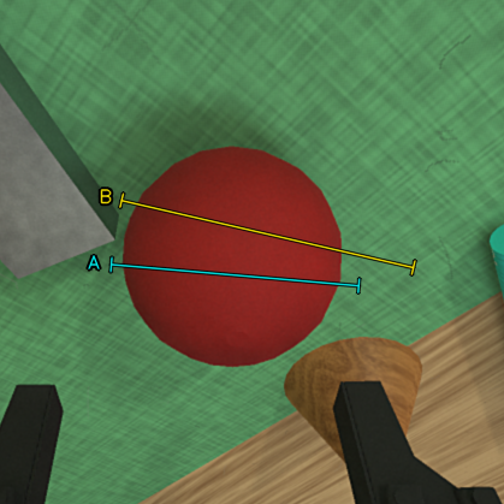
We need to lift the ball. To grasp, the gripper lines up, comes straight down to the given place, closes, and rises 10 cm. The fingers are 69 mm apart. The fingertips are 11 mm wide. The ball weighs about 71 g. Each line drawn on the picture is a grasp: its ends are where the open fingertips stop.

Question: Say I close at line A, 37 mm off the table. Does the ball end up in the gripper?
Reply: Yes
